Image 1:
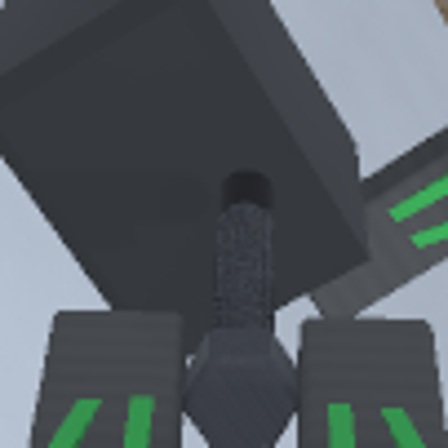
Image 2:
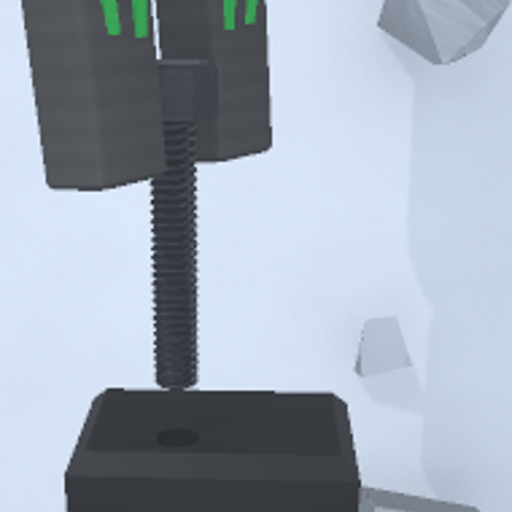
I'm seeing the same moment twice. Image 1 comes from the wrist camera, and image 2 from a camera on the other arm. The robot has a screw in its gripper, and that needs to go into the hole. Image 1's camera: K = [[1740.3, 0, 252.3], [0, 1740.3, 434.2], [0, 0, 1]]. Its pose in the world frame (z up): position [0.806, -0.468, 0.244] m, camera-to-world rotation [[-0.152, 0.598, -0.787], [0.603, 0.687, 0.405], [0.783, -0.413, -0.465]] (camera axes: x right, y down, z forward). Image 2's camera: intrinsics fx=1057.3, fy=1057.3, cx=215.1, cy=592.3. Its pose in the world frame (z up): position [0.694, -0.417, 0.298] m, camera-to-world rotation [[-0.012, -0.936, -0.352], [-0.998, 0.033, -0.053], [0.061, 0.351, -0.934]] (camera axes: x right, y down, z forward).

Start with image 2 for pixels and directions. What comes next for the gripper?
It's lined up and straight, so slide it straight in.
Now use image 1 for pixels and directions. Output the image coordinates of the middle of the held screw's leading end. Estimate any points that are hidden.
[245, 227]
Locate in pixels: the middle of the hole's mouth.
[246, 197]
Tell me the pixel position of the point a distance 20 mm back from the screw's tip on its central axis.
[242, 331]
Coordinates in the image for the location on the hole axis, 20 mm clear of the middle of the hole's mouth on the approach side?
[243, 294]
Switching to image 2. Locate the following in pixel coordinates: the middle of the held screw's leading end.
[176, 382]
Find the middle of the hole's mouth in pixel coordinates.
[177, 437]
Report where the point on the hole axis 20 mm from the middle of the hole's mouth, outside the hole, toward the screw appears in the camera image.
[174, 259]
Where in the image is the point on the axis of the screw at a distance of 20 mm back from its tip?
[173, 192]
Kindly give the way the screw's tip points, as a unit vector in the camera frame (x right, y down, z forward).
[0.00, 0.85, 0.52]
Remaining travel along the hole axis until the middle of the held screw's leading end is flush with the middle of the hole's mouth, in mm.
7 mm
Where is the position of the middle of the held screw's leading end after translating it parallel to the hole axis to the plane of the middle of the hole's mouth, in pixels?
[177, 437]
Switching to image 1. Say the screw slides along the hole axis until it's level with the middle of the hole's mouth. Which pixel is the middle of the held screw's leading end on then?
[246, 197]
